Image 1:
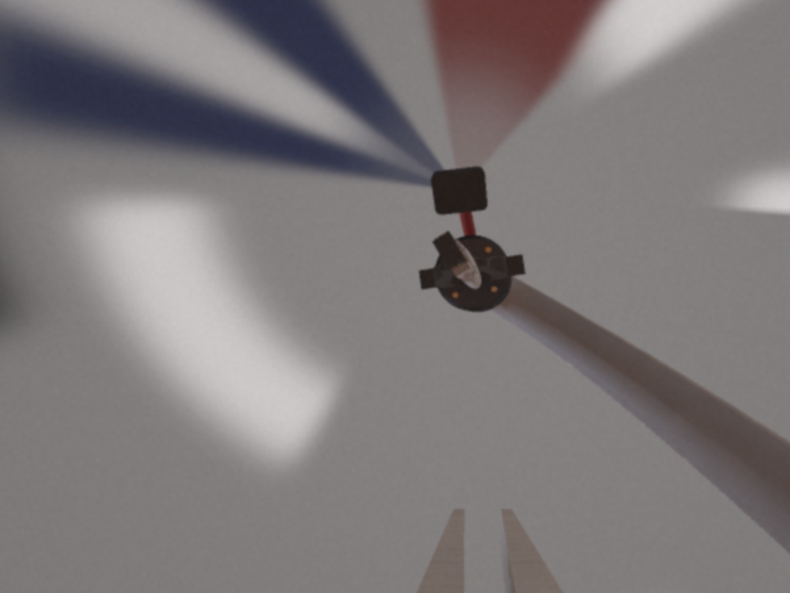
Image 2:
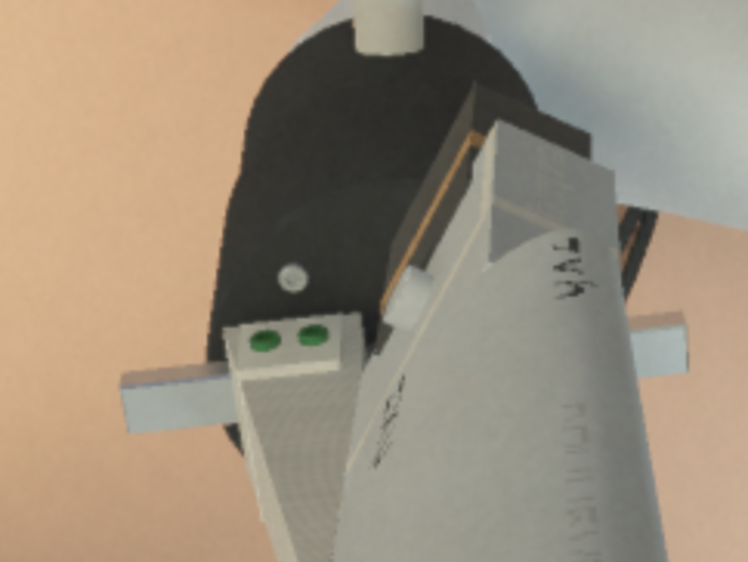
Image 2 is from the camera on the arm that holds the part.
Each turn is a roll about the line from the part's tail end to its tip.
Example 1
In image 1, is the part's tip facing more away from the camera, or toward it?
Toward
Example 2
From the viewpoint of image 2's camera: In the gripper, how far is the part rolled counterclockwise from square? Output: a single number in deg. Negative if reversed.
-22.3
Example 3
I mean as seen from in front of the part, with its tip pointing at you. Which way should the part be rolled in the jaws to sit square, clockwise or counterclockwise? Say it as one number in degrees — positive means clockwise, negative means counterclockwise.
22.3
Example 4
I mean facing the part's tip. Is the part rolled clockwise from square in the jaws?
No
